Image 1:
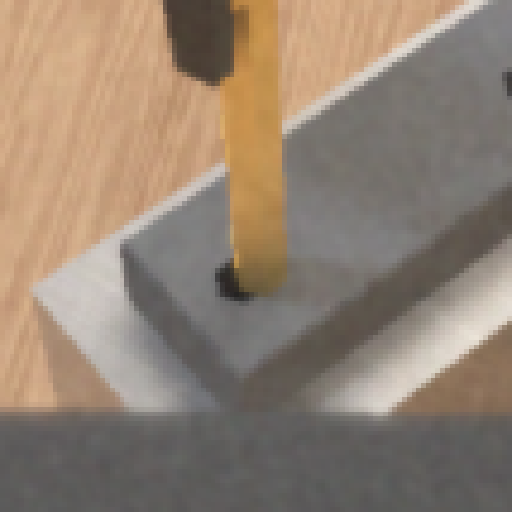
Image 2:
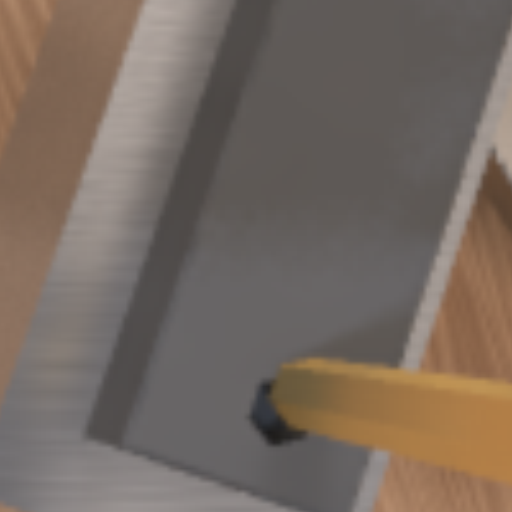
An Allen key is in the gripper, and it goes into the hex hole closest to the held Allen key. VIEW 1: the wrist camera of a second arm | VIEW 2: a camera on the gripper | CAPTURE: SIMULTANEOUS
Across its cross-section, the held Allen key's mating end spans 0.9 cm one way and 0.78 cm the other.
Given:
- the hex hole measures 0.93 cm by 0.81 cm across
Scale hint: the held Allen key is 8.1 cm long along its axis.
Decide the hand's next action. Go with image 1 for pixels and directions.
Move the Allen key 3.2 mm left and 0.7 mm to the near side. Then push it straight in.
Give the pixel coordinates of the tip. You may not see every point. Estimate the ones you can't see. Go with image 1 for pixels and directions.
(261, 274)
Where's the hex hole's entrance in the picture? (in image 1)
(241, 279)
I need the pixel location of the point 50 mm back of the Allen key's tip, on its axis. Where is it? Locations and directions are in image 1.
(249, 90)
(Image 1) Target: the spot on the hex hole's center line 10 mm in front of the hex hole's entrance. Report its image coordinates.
(240, 246)
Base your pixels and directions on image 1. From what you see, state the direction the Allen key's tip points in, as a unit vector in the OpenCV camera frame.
[0.04, 0.56, 0.82]
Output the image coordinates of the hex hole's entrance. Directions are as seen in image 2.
(282, 410)
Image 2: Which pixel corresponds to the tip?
(300, 392)
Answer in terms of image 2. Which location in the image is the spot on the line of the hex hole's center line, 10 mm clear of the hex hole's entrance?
(316, 416)
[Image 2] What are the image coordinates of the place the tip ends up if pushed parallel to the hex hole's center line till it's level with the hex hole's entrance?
(299, 392)
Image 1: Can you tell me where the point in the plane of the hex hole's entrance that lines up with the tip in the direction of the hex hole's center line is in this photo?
(261, 275)
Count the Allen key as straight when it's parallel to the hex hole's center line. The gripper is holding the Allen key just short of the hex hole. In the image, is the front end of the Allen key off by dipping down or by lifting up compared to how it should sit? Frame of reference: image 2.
up
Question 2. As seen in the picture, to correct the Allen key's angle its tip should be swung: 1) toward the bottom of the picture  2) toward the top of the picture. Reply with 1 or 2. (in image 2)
1
